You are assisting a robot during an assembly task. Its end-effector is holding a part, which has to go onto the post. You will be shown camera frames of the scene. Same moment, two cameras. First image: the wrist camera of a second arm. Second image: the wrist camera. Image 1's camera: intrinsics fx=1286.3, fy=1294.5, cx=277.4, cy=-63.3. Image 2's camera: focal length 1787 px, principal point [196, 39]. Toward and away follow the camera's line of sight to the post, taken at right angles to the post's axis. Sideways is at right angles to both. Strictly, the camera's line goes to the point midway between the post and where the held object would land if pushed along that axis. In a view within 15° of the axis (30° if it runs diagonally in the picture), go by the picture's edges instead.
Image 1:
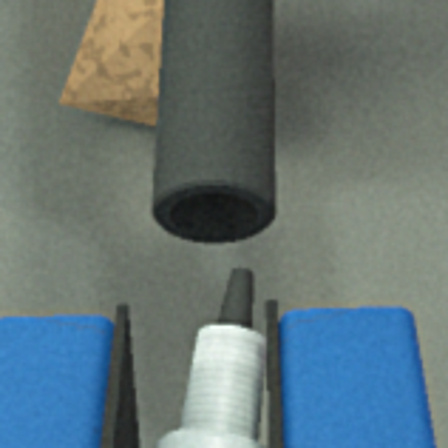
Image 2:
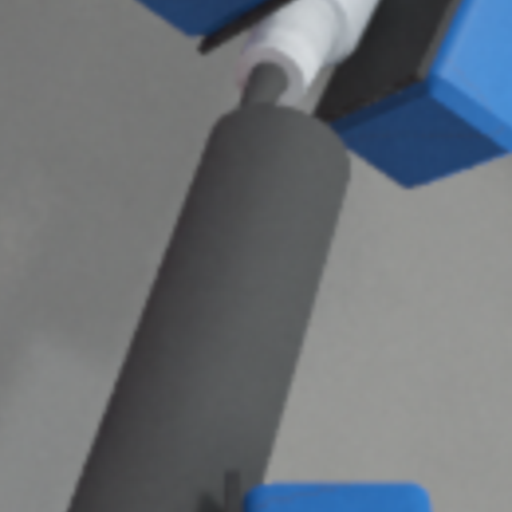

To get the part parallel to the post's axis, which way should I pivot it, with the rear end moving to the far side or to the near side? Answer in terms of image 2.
near side
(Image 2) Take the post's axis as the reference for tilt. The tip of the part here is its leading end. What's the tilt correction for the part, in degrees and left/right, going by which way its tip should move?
7° right
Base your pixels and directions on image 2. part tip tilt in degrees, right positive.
-7
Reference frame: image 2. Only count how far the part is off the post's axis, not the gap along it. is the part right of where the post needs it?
yes
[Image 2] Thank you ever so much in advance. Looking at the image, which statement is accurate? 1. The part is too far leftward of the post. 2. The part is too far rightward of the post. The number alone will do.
2
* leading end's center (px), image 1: [214, 215]
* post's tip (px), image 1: [242, 272]
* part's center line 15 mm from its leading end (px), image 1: [217, 66]
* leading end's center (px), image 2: [279, 155]
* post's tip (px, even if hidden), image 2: [247, 118]
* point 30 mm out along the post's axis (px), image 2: [94, 390]
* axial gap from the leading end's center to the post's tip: 3.7 mm
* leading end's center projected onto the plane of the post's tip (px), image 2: [294, 127]
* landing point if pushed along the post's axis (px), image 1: [207, 257]
